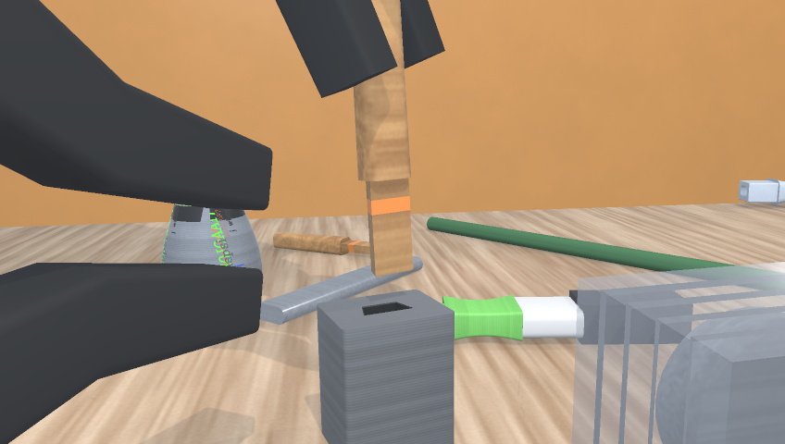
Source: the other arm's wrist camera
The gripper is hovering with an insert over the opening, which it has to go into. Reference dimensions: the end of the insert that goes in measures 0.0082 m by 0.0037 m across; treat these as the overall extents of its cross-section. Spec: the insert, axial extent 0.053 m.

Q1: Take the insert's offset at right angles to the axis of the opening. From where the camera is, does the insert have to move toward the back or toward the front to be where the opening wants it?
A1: front
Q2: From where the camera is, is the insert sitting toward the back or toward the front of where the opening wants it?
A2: back
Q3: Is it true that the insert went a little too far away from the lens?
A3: Yes
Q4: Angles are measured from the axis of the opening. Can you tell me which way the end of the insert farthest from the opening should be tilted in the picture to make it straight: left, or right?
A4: Right
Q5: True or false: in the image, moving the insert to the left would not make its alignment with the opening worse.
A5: True
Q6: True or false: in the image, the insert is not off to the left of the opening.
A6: True
